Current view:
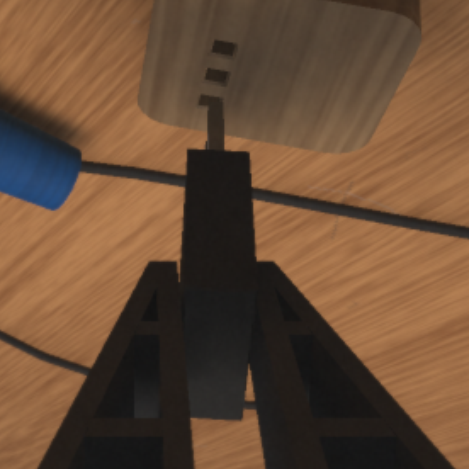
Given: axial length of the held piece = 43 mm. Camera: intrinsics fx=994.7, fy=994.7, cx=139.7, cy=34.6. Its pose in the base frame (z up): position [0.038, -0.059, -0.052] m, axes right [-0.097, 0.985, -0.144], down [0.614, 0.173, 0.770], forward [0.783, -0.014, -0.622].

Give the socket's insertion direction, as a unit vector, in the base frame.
[0.00, 0.00, -1.00]
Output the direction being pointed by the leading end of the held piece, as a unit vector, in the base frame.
[0.33, -0.05, -0.94]
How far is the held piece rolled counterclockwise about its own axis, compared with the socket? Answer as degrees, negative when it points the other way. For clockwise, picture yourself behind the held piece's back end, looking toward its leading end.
6
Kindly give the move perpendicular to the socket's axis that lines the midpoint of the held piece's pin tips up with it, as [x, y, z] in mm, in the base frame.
[1.1, -0.7, 0.0]
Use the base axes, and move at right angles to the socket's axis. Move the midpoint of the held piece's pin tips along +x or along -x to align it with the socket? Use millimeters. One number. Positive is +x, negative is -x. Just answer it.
1
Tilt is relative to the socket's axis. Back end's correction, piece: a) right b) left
b
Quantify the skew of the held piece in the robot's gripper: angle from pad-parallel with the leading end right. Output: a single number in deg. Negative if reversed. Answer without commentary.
3
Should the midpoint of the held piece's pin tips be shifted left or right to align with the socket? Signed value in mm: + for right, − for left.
-1
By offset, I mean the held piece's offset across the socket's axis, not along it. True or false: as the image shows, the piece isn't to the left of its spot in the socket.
True
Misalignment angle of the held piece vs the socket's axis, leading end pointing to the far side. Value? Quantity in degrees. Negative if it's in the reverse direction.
19
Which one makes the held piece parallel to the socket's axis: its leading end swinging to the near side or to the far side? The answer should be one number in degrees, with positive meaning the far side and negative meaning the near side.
-19
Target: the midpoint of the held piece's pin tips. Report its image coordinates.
(212,146)
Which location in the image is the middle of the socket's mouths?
(215,77)
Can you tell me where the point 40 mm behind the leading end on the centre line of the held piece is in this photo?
(214,339)
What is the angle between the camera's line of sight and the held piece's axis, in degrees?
39°
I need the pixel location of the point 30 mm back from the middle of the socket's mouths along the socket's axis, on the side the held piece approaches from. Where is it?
(197,230)
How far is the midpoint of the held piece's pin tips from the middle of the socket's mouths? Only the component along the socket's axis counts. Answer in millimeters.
15 mm
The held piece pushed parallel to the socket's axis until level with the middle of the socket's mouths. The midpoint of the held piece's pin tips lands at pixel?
(220,74)
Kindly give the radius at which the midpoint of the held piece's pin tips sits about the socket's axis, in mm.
1 mm
